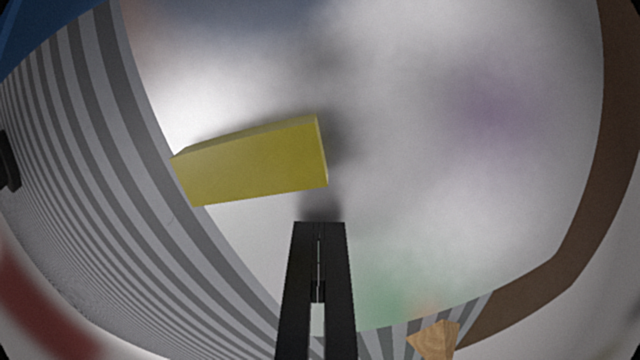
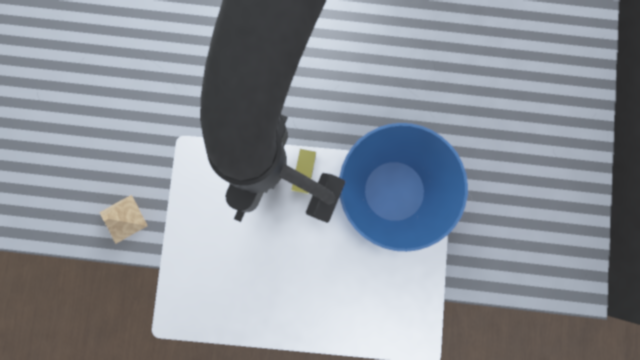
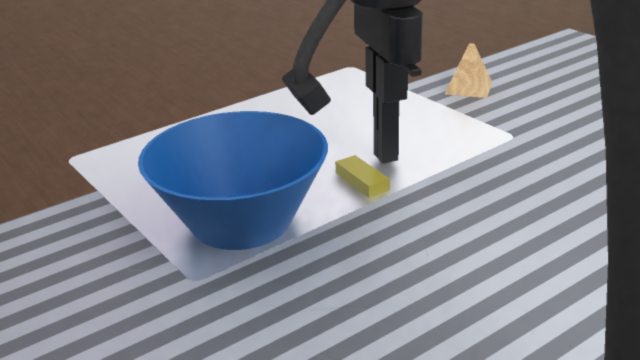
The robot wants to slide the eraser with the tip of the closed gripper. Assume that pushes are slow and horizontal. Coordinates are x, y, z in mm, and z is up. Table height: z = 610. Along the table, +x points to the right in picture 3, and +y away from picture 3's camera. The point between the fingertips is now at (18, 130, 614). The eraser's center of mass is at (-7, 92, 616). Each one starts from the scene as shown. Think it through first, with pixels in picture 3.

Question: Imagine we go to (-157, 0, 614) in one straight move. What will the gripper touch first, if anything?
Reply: Path of the gripper's tip: (385, 157) to (187, 239)
Height above the table: 4 mm to 4 mm
After 19 mm, a finger hits the eraser at (366, 163).
Answer: The eraser

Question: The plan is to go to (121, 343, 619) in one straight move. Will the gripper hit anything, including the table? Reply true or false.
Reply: Path of the gripper's tip: (385, 157) to (457, 67)
Height above the table: 4 mm to 9 mm
After 175 mm, a finger hits the wooden pyramid at (448, 86).
Answer: true

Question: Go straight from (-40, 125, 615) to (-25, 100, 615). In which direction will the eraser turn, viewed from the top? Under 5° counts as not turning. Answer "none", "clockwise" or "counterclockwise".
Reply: Center of mass: (361, 175)
Path: (326, 161) to (342, 173)
Looking along the push, its line passes 11 mm right of the center of mass.
Pushing on the right turns it counterclockwise.
Answer: counterclockwise

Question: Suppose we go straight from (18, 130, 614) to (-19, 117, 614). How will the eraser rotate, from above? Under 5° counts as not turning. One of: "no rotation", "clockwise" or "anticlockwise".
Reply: Center of mass: (361, 175)
Path: (385, 157) to (347, 165)
Looking along the push, its line passes 27 mm right of the center of mass.
Pushing on the right turns it counterclockwise.
Answer: anticlockwise
